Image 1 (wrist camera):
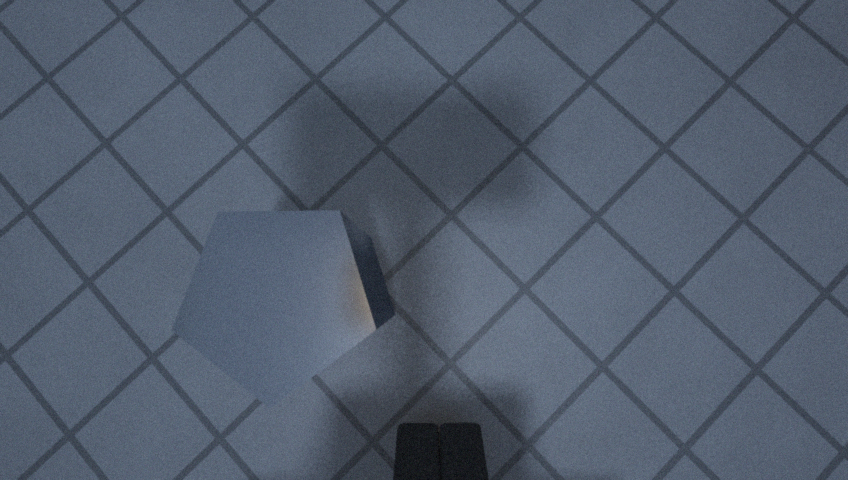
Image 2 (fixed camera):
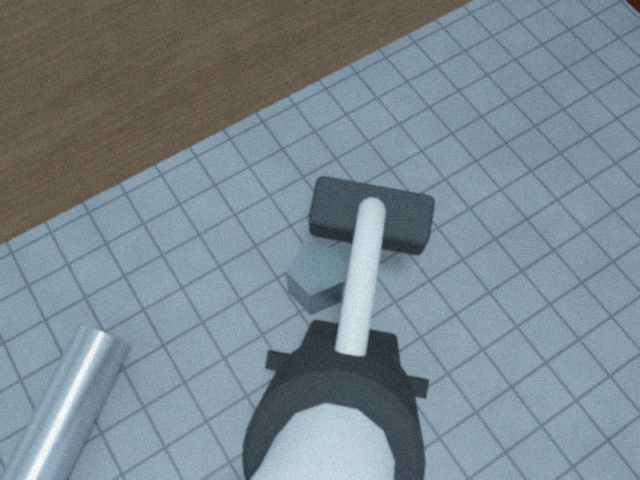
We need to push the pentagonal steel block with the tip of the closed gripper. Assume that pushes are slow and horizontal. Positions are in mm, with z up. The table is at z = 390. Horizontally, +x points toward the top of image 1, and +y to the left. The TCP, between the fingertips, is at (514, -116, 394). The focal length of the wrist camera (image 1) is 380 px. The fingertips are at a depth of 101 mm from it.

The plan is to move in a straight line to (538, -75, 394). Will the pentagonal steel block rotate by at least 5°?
Yes.

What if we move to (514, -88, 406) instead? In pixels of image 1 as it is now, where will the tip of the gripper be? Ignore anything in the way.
(317, 457)
